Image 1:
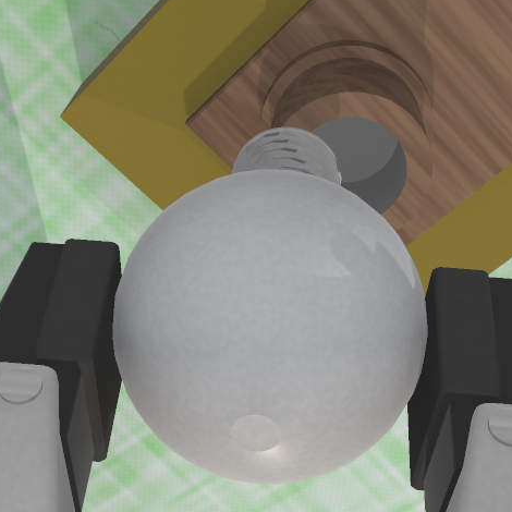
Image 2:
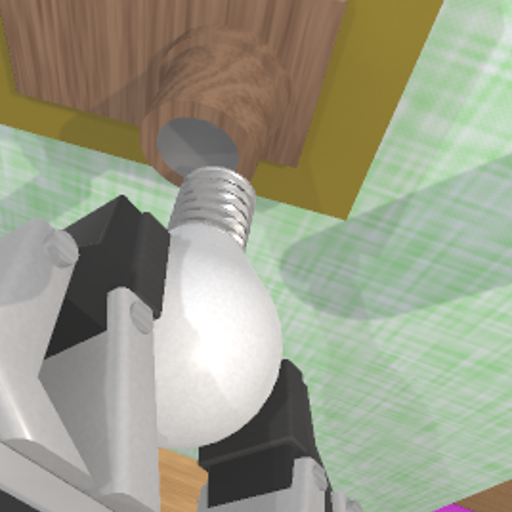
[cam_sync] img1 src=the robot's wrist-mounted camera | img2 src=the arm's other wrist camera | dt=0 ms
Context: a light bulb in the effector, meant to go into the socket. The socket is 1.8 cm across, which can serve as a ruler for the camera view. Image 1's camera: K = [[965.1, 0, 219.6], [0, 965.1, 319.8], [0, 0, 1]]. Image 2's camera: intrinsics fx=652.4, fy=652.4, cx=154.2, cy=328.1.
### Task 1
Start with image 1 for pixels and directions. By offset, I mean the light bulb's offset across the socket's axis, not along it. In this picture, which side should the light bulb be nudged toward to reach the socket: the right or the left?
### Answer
It should be nudged toward the right.
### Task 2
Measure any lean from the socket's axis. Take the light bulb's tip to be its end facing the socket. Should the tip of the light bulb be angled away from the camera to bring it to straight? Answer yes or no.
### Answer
yes
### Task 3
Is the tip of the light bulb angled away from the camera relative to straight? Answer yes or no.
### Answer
no
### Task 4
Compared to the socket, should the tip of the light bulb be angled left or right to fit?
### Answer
Left.
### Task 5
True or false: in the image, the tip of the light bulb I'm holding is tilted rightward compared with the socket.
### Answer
True
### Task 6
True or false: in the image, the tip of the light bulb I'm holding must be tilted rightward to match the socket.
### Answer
False
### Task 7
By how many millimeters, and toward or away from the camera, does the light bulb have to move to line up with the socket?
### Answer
1.1 mm away from the camera.
